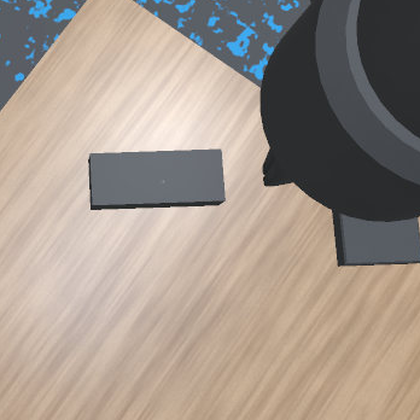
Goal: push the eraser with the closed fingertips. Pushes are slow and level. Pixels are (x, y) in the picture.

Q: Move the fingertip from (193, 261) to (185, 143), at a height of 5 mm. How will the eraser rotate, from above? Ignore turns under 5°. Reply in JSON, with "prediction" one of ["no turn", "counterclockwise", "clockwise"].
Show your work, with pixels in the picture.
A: In the picture, it goes mostly up.
The center of mass is at (155, 179).
The push's line passes right of the center of mass.
Pushing up, right of the center of mass, turns it counterclockwise.
Answer: {"prediction": "counterclockwise"}
